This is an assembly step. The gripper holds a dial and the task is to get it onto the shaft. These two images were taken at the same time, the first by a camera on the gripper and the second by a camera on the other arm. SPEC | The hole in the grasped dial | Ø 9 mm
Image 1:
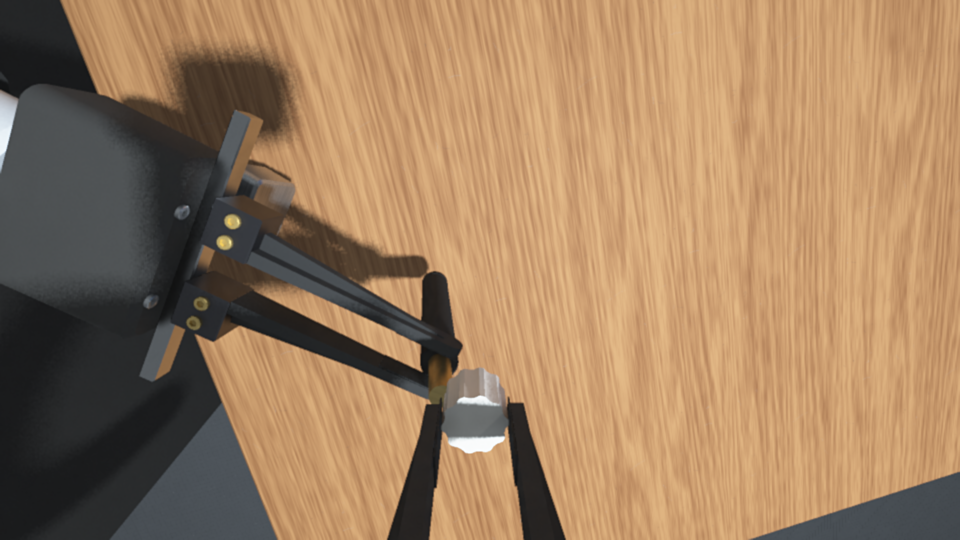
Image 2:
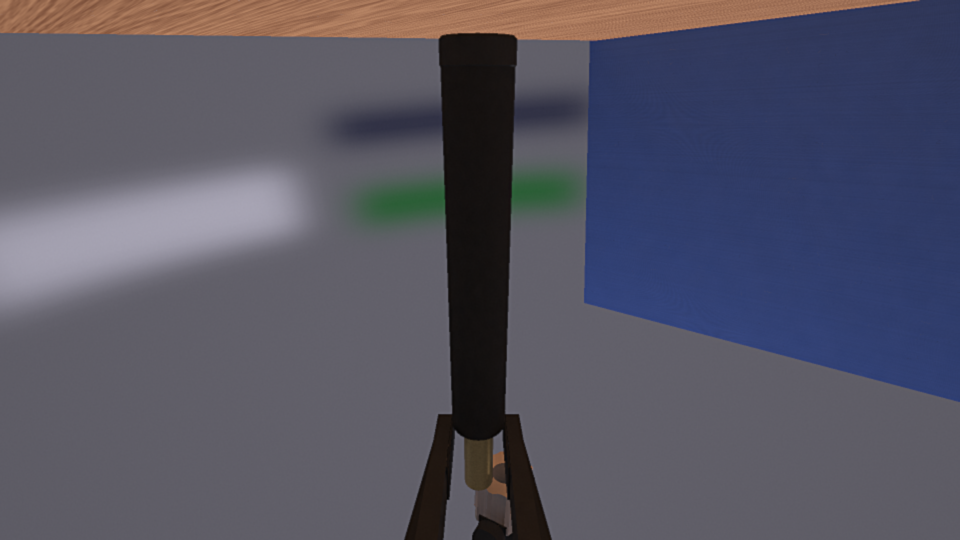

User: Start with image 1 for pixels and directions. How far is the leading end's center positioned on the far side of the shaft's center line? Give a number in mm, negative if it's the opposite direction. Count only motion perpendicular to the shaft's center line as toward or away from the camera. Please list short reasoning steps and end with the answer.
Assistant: Image 1: leading end at (474, 393), shaft at (441, 396)
Image 2: leading end at (505, 473), shaft at (478, 478)
Let g be the gap along the axis, d the offset away from image 1's camera, and s the offset to the right in image 1
s ≈ 11.1 mm
In image 1 it looks 0.1 mm out along the axis: 0.55 g + 0.83 d - 0.05 s = 0.1
In image 2 it looks -1.6 mm out along the axis: 0.64 g - 0.41 d - 0.64 s = -1.6
Solving: g = 6.4 mm, d = -3.4 mm
Final answer: -3.4
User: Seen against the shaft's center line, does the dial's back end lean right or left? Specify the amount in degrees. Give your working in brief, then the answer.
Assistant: Leading end at (474, 393)
10 mm back along its center line: (474, 412)
If it were straight, that would be at (478, 412)
The difference has a component of 3.3 px left
At about 3.28 px/mm, that's 3.3 / 3.28 = 1.0 mm
Its back end leans asin(1.0 / 10) = 6° that way, so its leading end points right
Final answer: 6 degrees left
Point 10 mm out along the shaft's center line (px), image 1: (442, 414)
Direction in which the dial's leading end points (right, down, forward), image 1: [-0.02, -0.29, 0.96]
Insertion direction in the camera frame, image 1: [-0.12, -0.29, 0.95]
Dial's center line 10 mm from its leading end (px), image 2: (503, 496)
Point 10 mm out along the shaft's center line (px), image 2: (478, 500)
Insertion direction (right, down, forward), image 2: [0.00, -0.91, -0.41]
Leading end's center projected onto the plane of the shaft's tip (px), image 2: (505, 458)
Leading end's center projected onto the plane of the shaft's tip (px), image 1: (472, 383)
